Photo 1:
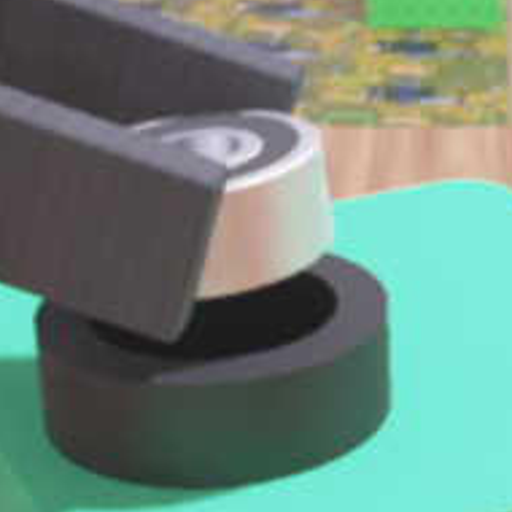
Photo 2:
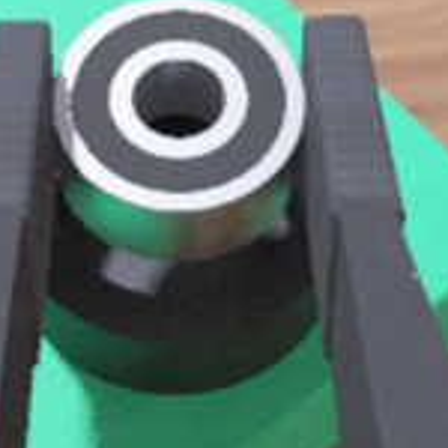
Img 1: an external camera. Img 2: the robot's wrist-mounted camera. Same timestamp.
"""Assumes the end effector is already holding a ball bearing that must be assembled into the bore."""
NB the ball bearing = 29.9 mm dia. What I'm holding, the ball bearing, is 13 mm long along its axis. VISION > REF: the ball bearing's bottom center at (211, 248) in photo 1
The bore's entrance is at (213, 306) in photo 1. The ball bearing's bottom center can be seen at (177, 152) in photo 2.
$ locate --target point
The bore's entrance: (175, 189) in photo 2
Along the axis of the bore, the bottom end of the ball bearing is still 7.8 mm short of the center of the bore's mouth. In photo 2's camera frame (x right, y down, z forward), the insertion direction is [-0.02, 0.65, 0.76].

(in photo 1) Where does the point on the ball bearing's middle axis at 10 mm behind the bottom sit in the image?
(197, 172)

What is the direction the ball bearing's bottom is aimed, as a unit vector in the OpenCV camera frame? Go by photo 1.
[0.09, 0.91, 0.41]

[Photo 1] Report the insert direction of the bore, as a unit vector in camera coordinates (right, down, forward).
[-0.01, 0.91, 0.41]

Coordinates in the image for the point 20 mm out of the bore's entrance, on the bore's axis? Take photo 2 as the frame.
(174, 94)

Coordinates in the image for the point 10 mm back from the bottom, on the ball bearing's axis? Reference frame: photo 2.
(178, 110)

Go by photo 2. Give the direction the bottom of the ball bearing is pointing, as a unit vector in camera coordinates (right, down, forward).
[-0.04, 0.57, 0.82]

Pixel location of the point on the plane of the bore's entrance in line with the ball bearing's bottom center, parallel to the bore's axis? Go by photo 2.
(178, 187)

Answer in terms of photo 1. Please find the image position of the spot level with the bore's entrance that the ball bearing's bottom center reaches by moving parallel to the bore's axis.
(215, 307)

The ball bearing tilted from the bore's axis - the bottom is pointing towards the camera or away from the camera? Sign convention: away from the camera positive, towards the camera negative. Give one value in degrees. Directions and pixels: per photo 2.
5.4

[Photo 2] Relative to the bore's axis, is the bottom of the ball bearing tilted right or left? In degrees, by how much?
left, 0.8°

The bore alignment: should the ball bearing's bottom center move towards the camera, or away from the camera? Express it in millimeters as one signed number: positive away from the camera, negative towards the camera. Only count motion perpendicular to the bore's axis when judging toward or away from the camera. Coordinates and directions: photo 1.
0.4
